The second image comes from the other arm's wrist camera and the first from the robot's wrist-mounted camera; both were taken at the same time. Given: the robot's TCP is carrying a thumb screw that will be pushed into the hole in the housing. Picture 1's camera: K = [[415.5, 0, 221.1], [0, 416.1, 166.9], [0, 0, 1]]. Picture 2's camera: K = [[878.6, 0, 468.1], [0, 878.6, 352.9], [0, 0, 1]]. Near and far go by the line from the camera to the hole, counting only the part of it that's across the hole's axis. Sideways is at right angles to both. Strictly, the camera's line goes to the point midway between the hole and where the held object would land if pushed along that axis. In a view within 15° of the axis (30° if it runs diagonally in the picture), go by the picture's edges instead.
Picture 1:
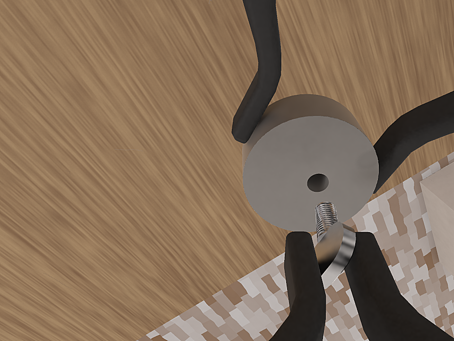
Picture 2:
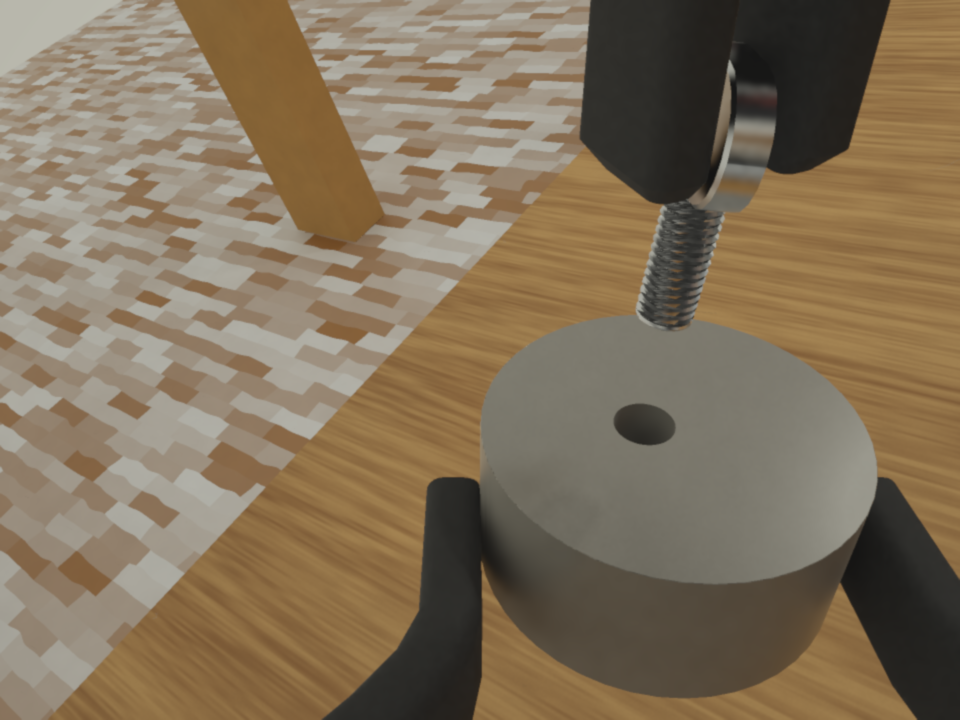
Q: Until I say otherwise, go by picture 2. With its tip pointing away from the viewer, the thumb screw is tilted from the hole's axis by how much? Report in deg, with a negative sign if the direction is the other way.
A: -4.9
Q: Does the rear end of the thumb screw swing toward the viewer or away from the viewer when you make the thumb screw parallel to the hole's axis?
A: Toward
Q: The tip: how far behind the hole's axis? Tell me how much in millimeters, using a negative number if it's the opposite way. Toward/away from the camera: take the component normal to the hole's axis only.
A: 0
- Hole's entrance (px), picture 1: (317, 182)
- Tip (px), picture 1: (325, 209)
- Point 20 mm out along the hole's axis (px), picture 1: (332, 229)
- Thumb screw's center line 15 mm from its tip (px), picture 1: (329, 250)
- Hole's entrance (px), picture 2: (644, 423)
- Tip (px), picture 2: (663, 316)
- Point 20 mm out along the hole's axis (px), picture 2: (675, 236)
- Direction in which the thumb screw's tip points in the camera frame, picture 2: [-0.11, 0.82, 0.56]
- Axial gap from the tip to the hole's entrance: 12 mm
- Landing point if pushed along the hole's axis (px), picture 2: (645, 422)
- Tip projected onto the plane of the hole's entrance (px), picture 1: (317, 183)
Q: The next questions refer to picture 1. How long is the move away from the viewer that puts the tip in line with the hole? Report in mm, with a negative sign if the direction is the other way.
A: 0
